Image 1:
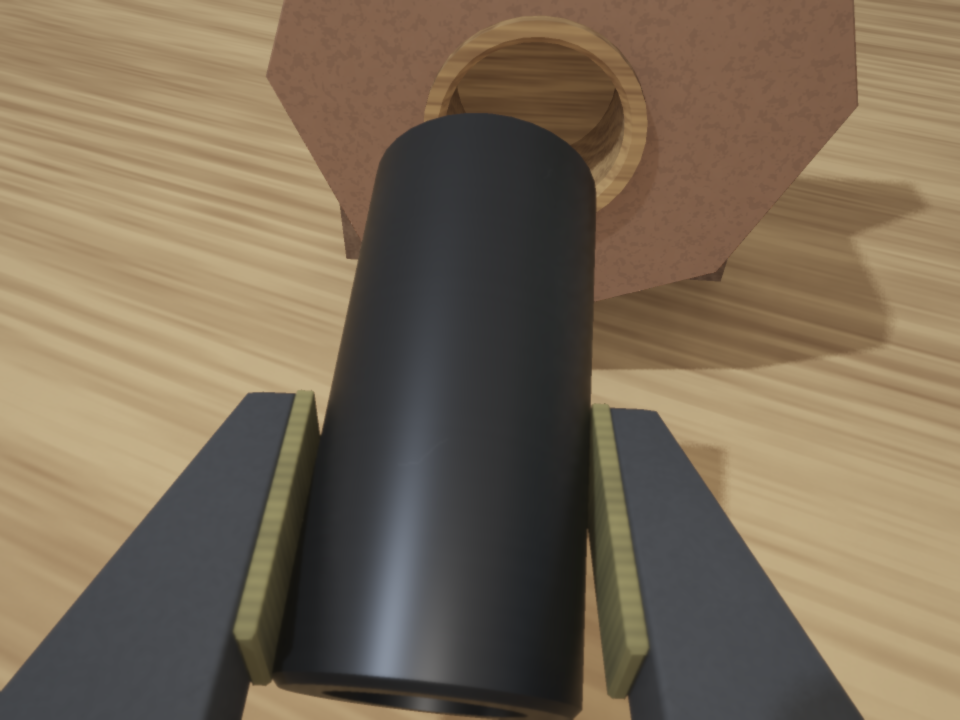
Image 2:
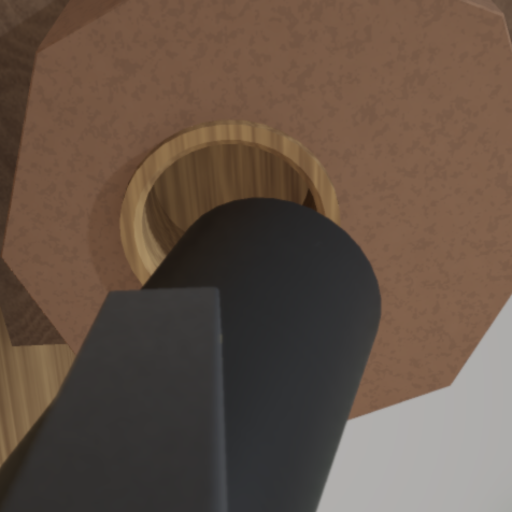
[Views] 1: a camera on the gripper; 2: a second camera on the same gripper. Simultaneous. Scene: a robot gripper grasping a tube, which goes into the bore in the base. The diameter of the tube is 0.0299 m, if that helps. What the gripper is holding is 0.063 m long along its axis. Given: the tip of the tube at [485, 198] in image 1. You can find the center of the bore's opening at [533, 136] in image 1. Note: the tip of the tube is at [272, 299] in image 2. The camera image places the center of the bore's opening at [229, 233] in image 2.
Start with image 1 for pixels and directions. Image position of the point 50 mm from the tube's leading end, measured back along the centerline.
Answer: [441, 567]
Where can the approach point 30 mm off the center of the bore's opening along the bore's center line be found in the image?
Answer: [530, 234]
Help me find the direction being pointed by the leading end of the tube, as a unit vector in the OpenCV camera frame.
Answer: [0.10, -0.88, 0.47]
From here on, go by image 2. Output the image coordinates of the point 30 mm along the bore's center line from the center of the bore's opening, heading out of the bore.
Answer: [226, 332]
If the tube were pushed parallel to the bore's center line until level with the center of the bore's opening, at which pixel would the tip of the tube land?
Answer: [267, 195]
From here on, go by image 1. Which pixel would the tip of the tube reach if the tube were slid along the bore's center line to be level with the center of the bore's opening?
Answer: [497, 96]
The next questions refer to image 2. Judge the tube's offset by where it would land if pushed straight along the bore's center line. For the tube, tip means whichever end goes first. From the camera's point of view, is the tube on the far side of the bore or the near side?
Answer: The near side
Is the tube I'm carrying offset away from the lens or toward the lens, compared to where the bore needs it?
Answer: It's offset toward the lens.
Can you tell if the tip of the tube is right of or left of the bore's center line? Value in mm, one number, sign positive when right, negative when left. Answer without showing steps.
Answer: +6.5
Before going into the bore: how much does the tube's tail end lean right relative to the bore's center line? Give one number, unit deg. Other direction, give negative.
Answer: -18
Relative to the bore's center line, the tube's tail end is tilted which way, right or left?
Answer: left
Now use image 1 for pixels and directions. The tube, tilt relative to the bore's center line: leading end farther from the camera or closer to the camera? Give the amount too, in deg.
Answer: closer, 18°
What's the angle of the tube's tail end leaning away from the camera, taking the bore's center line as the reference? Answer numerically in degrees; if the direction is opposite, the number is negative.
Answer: +18
